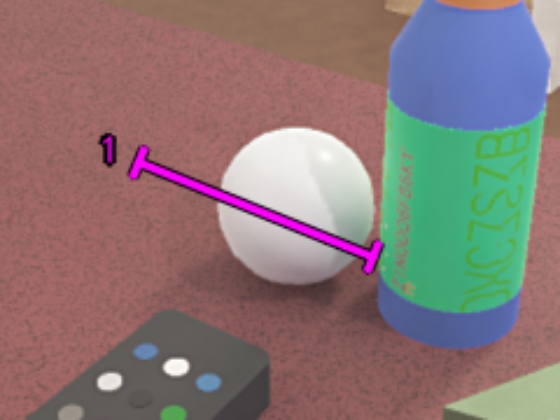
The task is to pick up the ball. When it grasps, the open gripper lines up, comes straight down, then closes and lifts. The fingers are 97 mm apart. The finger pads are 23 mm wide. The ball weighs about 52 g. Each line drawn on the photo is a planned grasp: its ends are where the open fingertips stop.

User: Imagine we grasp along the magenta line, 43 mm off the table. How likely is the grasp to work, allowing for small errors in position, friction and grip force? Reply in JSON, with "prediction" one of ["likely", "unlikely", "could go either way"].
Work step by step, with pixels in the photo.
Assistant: Open fingertips: (138, 162) and (372, 257)
Way in: clear.
The fingers overlap it by 5 mm from their tips.
They meet a corner or a slope.
That's too steep for friction to hold.
Answer: {"prediction": "unlikely"}
